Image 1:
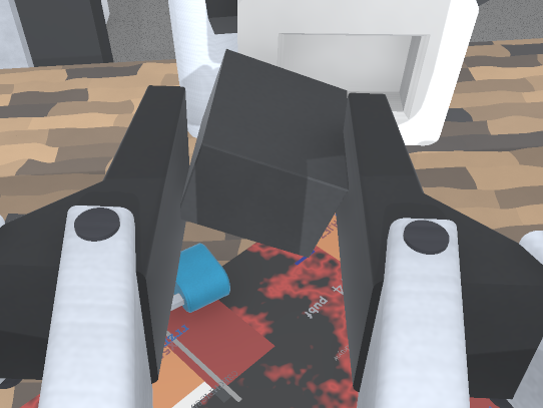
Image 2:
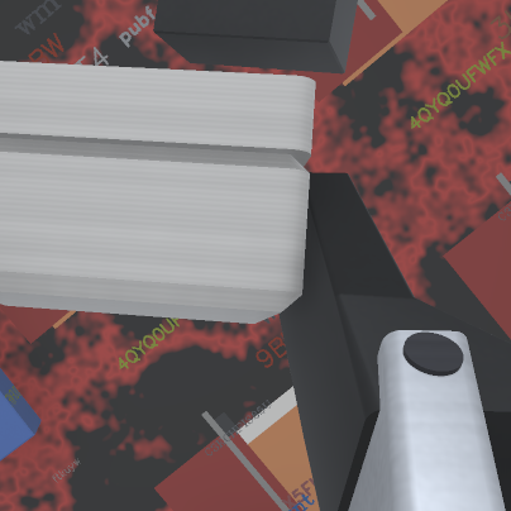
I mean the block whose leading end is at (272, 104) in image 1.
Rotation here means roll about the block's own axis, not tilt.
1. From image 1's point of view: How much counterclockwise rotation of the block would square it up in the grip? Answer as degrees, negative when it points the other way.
17.2
